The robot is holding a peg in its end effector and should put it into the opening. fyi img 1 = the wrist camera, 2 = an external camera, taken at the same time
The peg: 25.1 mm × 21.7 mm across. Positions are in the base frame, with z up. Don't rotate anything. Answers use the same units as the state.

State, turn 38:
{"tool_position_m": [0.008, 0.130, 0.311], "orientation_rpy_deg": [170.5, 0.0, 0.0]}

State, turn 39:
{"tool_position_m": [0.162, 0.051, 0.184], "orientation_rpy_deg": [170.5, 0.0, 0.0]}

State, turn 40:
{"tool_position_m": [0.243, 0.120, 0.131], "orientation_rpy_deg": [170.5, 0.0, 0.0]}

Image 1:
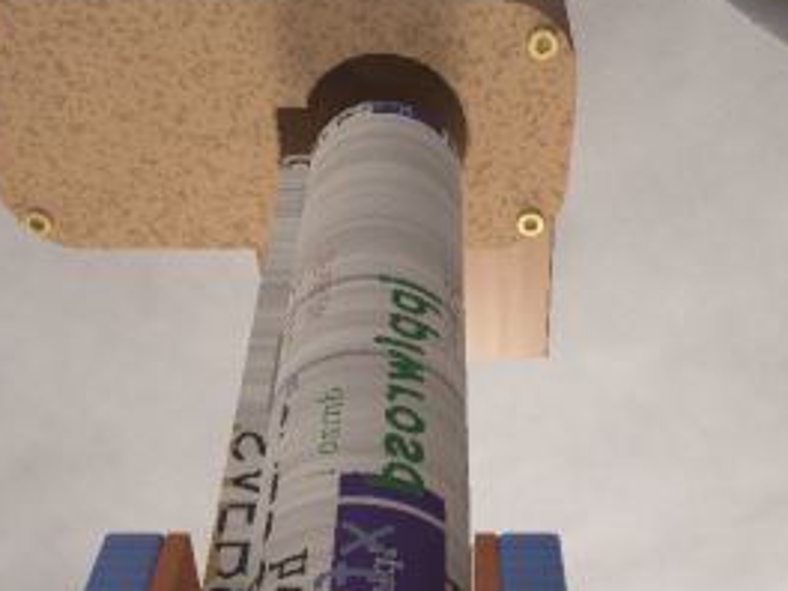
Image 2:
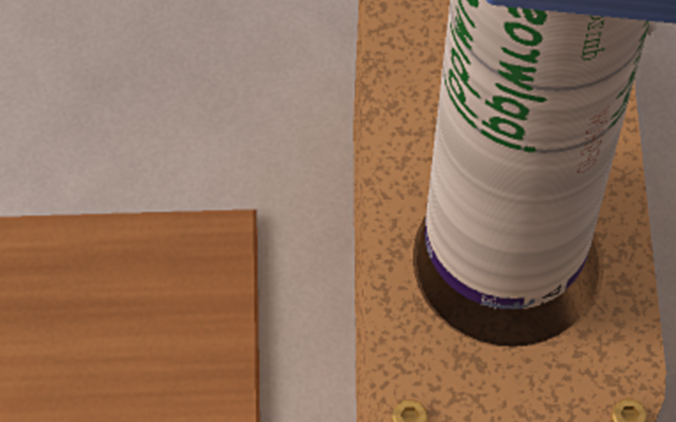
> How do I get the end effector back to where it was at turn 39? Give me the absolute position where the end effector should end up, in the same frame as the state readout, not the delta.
[0.162, 0.051, 0.184]
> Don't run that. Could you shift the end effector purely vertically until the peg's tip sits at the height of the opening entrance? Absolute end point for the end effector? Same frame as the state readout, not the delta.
[0.243, 0.120, 0.122]
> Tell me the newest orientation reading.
[170.5, 0.0, 0.0]
